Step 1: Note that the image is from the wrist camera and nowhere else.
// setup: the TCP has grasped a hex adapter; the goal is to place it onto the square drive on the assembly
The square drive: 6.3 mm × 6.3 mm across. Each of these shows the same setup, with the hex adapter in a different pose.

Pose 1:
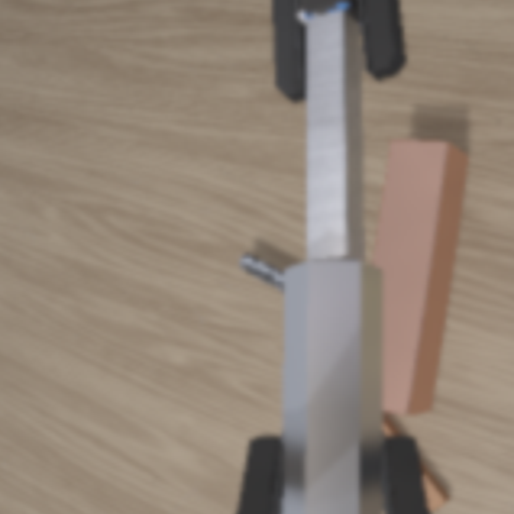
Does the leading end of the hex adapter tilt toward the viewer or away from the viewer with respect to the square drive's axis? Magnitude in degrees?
0 degrees

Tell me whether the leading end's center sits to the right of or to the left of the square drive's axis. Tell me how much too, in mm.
Left, 0.3 mm
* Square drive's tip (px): (335, 261)
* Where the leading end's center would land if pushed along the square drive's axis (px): (334, 259)
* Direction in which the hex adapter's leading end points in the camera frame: [0.01, -0.97, 0.25]
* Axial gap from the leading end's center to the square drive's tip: 1.1 mm

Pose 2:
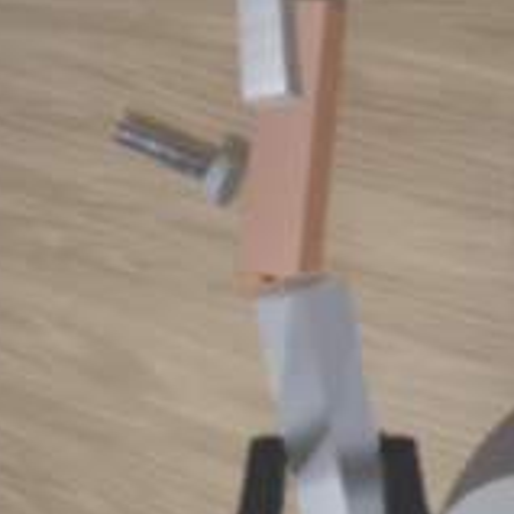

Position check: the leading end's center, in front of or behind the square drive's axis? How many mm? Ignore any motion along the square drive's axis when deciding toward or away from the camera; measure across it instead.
In front, 0.2 mm

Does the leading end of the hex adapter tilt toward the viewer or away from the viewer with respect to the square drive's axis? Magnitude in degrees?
Toward, 13 degrees

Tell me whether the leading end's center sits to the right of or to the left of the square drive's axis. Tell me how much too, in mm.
Right, 1.4 mm
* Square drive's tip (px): (273, 100)
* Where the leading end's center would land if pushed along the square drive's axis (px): (283, 99)
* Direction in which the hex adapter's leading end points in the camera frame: [-0.19, -0.97, -0.14]
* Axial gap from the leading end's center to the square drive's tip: 24.0 mm
